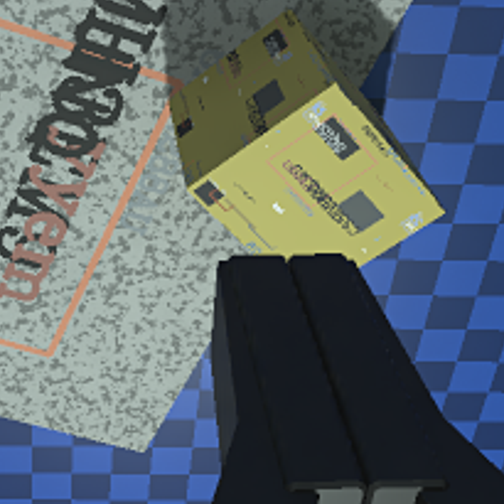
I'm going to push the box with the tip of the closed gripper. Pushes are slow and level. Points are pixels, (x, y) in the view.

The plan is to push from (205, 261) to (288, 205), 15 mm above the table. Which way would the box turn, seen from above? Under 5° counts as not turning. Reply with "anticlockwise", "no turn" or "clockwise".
anticlockwise
